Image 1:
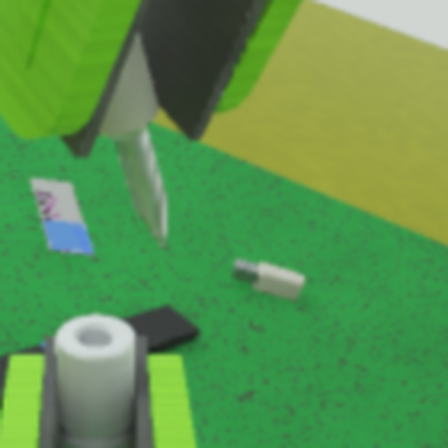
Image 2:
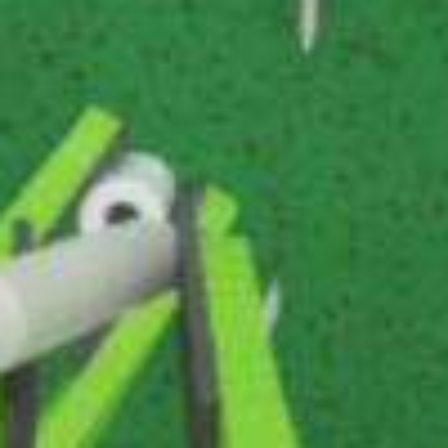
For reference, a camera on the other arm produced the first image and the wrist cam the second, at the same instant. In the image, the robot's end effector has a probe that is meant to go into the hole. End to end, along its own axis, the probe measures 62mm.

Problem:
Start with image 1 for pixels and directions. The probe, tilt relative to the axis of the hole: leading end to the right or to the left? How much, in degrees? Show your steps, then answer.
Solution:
Leading end at x=162, y=245
20 mm back along its center line: x=125, y=118
If it were straight, that would be at x=167, y=106
The difference has a component of 42.2 px to the left
At about 7.91 px/mm, that's 42.2 / 7.91 = 5.3 mm
Its back end leans asin(5.3 / 20) = 15° that way, so its leading end points to the right
=> right, 15 degrees
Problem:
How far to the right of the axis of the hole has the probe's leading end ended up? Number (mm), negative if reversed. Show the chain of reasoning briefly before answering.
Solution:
Leading end at x=162, y=245, hole at x=95, y=335
Gap along the axis ≈ 10.0 mm
Pushed straight in, it lands at x=160, y=307
Its miss has a component of 64.2 px to the right
Scale that way ≈ 7.17 px/mm
Offset = 64.2 / 7.17 = 9.0 mm
=> 9.0
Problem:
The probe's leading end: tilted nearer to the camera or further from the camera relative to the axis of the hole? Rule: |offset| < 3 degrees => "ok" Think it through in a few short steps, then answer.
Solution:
If it were straight, the probe would be seen about 62° from end-on
It's seen about 56° from end-on
Its back end leans 62 - 56 = 6° nearer to the camera, so its leading end points further from the camera
=> further
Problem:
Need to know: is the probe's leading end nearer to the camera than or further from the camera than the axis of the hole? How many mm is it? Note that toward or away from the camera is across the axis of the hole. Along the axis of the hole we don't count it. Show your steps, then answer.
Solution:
Image 1: leading end at x=162, y=245, hole at x=95, y=335
Image 2: leading end at x=209, y=234, hole at x=122, y=221
Let g be the gap along the axis, d the offset away from image 1's camera, and s the offset to the right in image 1
s ≈ 8.9 mm
In image 1 it looks 12.3 mm out along the axis: 0.84 g + 0.55 d - 0.02 s = 12.3
In image 2 it looks -3.5 mm out along the axis: 0.22 g - 0.96 d + 0.16 s = -3.5
Solving: g = 10.0 mm, d = 7.4 mm
=> further, 7.4 mm
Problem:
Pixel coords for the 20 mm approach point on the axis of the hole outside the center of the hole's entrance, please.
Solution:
x=95, y=202
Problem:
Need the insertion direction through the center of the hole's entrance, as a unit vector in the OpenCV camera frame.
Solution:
[0.00, 0.85, 0.53]
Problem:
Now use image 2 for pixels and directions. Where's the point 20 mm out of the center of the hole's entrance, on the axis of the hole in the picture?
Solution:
x=104, y=256
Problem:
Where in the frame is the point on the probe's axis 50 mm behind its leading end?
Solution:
x=29, y=303
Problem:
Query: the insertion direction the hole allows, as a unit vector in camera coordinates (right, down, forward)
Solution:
[0.10, -0.14, 0.99]
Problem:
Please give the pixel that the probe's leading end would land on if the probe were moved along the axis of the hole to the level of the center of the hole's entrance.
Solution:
x=213, y=217
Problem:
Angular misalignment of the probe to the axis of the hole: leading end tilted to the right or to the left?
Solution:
right
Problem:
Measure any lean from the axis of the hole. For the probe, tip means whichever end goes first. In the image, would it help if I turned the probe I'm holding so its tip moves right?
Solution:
No
